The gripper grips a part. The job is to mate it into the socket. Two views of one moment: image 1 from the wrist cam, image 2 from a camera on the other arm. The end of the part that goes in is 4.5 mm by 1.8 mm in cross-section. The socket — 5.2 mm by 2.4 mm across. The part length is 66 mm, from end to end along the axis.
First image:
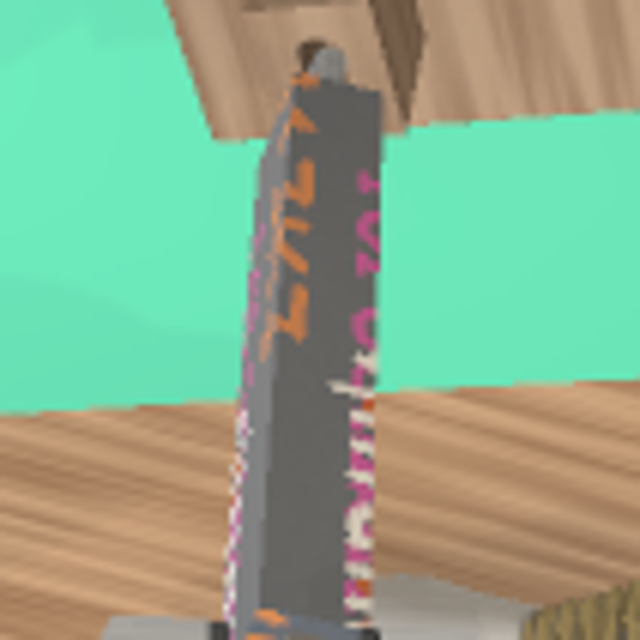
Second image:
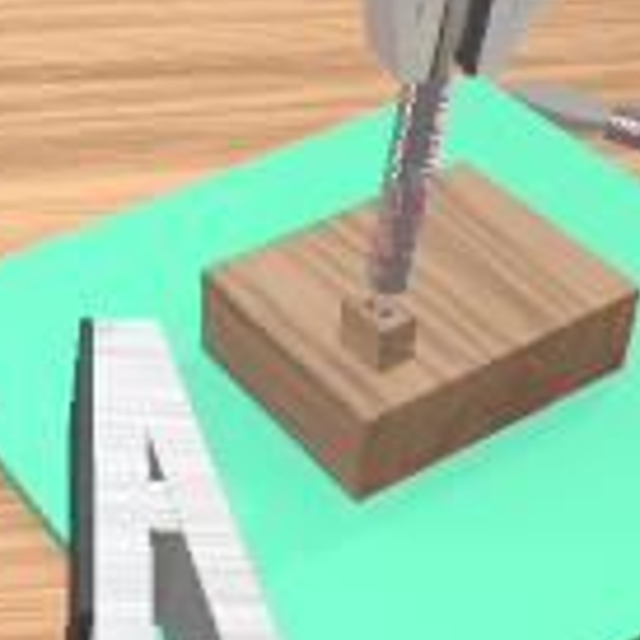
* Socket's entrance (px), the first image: (325, 74)
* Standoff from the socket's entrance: 0.3 mm
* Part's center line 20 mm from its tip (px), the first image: (309, 313)
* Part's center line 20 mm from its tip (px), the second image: (400, 203)
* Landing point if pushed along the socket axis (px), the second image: (378, 306)
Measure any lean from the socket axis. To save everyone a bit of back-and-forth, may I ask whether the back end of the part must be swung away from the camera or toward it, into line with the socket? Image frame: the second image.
Toward
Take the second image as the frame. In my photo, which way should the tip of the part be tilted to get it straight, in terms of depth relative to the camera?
Away from the camera
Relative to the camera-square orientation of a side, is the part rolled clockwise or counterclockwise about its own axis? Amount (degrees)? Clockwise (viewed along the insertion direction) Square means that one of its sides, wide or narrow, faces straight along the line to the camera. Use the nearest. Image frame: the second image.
Can't tell exactly from this view: probably between 33 deg clockwise and 28 deg counterclockwise. A closer look or another angle would help.
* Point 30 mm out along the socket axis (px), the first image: (235, 457)
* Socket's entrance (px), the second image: (379, 307)
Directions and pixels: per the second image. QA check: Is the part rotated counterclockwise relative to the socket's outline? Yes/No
No
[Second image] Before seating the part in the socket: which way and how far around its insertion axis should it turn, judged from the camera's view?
counterclockwise 30°
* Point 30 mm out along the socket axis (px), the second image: (395, 156)
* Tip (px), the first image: (323, 75)
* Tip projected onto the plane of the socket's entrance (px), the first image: (323, 71)
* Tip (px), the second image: (378, 305)
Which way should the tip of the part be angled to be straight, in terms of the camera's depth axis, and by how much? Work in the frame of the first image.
Toward the camera, 3°
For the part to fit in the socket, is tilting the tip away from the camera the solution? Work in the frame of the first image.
No
